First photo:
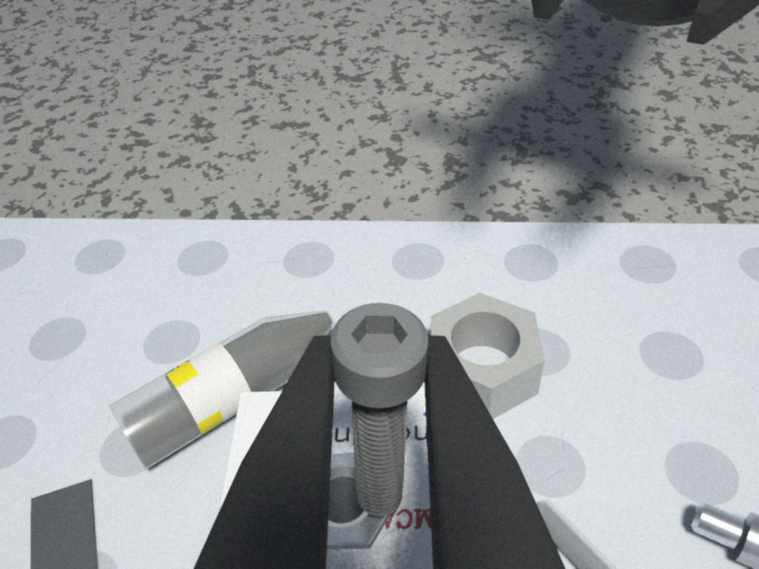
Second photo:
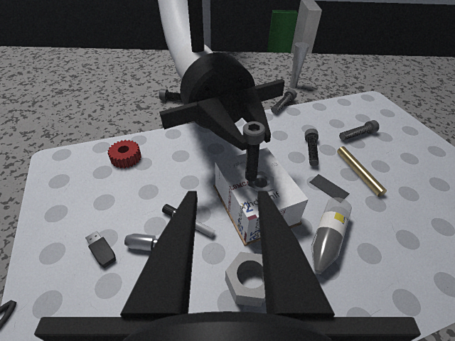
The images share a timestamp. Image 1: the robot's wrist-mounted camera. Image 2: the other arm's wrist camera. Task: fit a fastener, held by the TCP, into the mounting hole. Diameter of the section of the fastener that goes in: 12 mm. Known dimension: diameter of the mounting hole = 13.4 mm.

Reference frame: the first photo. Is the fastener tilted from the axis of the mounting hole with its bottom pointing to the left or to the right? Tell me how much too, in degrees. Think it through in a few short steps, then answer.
Bottom at (379, 495)
50 mm back along its center line: (379, 375)
If it were straight, that would be at (364, 377)
The difference has a component of 15.6 px to the right
At about 4.94 px/mm, that's 15.6 / 4.94 = 3.2 mm
Its tail end leans asin(3.2 / 50) = 4° that way, so its bottom points to the left
Answer: Left, 4°

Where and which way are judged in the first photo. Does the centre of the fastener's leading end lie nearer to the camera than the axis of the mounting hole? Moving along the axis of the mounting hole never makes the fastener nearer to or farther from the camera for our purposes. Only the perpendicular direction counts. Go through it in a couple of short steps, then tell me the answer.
The first photo: bottom at (379, 495), mounting hole at (342, 495)
The second photo: bottom at (251, 177), mounting hole at (261, 181)
Let g be the gap along the axis, d the offset away from the first photo's camera, and s the offset to the right in the first photo
s ≈ 9.5 mm
In the first photo it looks -2.0 mm out along the axis: 0.47 g + 0.88 d - 0.05 s = -2.0
In the second photo it looks 2.0 mm out along the axis: 0.68 g - 0.51 d - 0.53 s = 2.0
Solving: g = 6.5 mm, d = -5.2 mm
Answer: Yes
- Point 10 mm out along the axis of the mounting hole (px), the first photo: (338, 477)
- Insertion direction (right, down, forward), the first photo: [0.06, 0.69, 0.72]
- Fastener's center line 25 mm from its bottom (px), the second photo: (252, 159)
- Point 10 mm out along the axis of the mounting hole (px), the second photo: (262, 174)
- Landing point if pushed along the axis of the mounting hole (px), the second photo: (250, 181)
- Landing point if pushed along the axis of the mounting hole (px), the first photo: (381, 507)

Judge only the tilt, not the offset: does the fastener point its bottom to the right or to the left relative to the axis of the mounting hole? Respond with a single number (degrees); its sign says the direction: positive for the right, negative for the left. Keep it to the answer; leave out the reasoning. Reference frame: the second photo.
3
